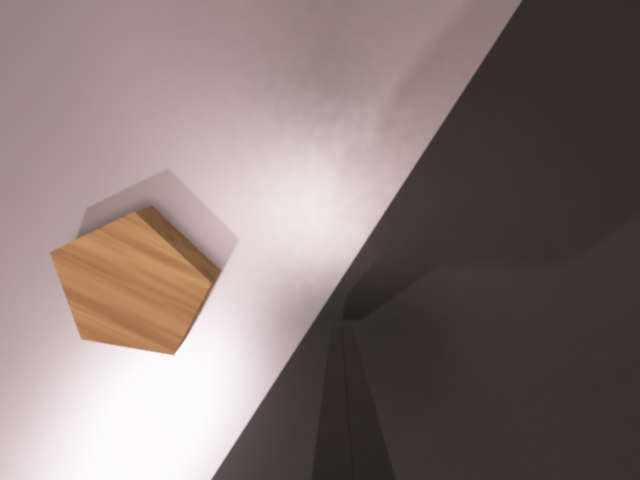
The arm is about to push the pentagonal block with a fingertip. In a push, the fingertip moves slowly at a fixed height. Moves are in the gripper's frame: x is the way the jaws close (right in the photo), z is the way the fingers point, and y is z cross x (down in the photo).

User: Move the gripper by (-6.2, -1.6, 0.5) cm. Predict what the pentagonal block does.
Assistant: It slides along with almost no turn.

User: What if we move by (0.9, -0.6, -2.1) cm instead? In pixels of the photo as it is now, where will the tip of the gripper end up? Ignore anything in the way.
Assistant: (372, 368)
